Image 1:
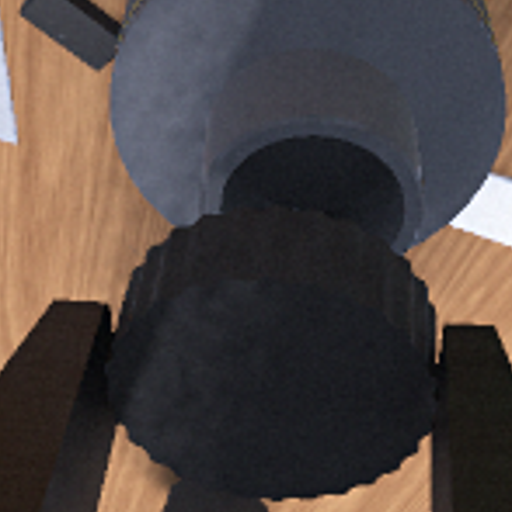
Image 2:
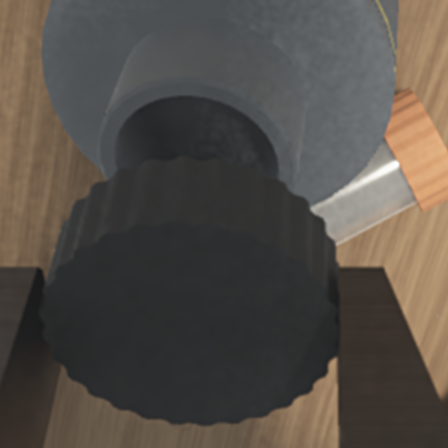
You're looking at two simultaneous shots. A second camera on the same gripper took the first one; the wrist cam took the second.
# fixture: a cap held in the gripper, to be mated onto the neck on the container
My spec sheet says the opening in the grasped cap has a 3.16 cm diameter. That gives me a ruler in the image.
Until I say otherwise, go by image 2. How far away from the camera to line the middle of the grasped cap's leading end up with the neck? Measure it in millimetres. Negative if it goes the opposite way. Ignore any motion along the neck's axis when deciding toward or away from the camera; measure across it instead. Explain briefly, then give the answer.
Image 2: leading end at [199, 268], neck at [196, 165]
Image 1: leading end at [281, 327], neck at [313, 212]
Let g be the gap along the axis, d the offset away from image 2's camera, and s the offset to the right in image 2
s ≈ 3.9 mm
In image 2 it looks 13.0 mm out along the axis: 0.63 g + 0.77 d - 0.02 s = 13.0
In image 1 it looks 13.7 mm out along the axis: 0.62 g - 0.75 d - 0.24 s = 13.7
Solving: g = 22.2 mm, d = -1.2 mm
=> 1.2
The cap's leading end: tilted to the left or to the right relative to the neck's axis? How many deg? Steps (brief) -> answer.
Leading end at [199, 268]
10 mm back along its center line: [192, 323]
If it were straight, that would be at [186, 323]
The difference has a component of 6.0 px to the right
At about 8.05 px/mm, that's 6.0 / 8.05 = 0.7 mm
Its tail end leans asin(0.7 / 10) = 4° that way, so its leading end points to the left
=> 4 degrees left
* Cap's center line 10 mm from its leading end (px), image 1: [274, 388]
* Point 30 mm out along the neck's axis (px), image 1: [317, 374]
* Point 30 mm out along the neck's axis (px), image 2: [157, 310]
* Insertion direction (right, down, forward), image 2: [0.08, -0.69, 0.72]
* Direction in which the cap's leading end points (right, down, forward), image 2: [0.00, -0.69, 0.72]
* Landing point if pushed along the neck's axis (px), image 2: [223, 166]
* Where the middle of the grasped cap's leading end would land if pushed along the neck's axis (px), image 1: [282, 212]
